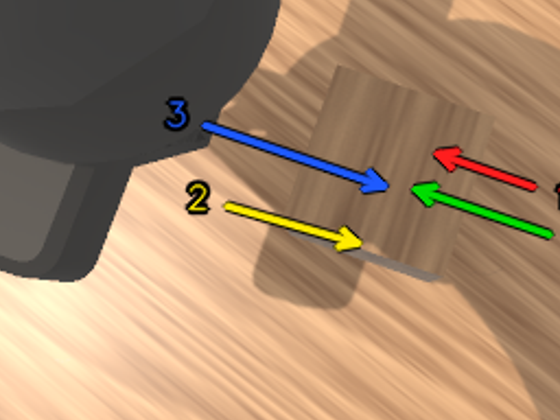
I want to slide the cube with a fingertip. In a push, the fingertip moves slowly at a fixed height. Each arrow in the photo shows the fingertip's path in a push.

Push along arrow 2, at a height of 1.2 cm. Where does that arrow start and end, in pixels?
From (227, 206) to (357, 243)

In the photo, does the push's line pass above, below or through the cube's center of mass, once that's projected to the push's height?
Below it

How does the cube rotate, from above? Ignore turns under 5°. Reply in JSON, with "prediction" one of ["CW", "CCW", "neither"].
{"prediction": "CCW"}
